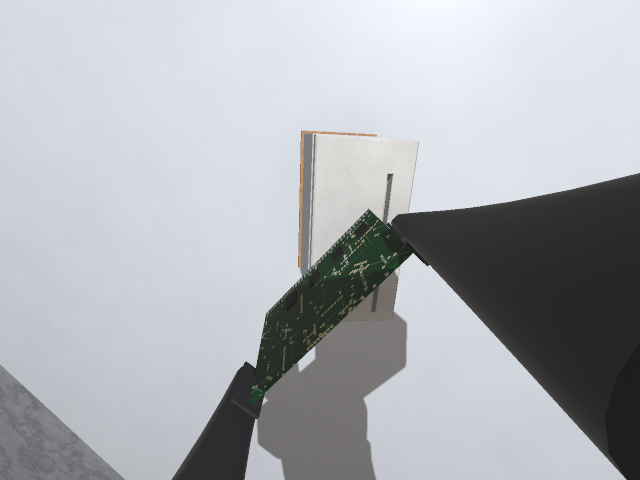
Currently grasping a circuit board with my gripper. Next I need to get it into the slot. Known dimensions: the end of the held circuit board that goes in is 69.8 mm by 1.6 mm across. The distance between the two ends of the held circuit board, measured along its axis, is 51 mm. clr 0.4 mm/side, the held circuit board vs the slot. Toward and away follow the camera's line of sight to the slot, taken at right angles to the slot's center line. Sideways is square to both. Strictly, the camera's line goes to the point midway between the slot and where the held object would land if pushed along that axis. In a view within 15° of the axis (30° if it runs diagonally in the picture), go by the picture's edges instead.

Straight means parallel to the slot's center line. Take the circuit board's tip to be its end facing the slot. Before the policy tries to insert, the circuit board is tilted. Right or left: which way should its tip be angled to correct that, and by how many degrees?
Left, 2 degrees

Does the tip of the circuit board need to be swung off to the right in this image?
No.

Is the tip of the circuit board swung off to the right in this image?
Yes.

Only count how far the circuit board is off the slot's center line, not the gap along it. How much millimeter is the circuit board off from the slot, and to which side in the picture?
30.4 mm to the left

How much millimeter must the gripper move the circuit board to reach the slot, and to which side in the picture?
30.4 mm to the right

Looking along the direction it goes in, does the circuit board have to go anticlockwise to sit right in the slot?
Yes

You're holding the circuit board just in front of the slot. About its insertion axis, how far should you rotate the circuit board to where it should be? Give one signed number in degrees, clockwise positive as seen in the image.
-41°

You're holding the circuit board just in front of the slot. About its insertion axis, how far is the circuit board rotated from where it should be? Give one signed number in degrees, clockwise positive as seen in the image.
+41°

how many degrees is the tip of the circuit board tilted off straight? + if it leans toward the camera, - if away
-2°

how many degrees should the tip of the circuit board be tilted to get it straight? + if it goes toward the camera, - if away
+2°
